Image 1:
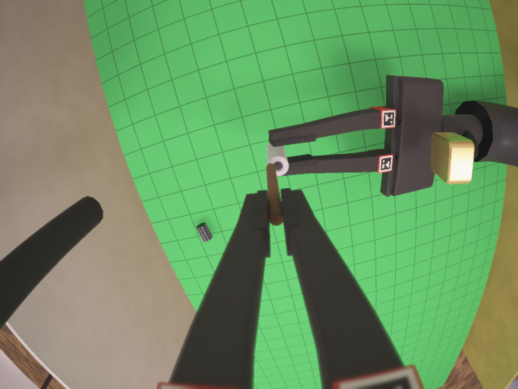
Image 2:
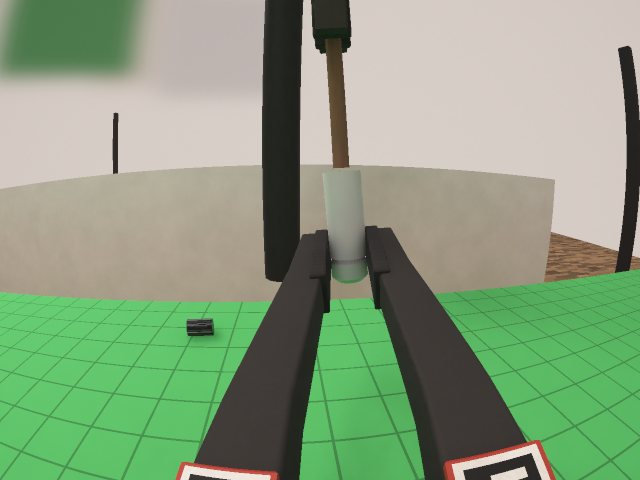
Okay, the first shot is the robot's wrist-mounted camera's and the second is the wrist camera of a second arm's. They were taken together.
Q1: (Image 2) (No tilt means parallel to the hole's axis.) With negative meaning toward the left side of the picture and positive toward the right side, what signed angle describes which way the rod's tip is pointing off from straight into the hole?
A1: -2°
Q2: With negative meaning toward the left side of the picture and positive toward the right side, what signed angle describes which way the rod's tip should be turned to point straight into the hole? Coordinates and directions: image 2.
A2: +2°
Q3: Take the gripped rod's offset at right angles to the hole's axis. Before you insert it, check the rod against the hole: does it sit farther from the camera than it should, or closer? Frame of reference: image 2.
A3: Farther
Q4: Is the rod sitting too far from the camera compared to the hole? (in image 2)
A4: Yes
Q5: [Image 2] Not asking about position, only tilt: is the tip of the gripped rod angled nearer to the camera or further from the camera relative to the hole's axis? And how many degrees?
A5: Further, 1°
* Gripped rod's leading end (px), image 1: [270, 167]
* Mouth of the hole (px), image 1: [278, 166]
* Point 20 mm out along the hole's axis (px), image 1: [279, 177]
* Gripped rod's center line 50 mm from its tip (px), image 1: [274, 198]
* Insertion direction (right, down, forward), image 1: [0.01, -0.46, 0.89]
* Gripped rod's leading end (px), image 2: [341, 167]
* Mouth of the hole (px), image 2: [341, 171]
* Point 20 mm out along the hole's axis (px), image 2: [336, 121]
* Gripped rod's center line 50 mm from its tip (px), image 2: [333, 50]
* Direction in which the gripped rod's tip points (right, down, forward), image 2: [0.06, 0.97, 0.22]
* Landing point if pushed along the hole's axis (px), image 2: [341, 171]
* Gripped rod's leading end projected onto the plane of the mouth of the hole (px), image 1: [270, 166]
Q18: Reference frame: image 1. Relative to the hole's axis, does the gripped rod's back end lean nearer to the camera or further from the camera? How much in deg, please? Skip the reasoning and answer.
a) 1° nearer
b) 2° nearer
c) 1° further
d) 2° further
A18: b
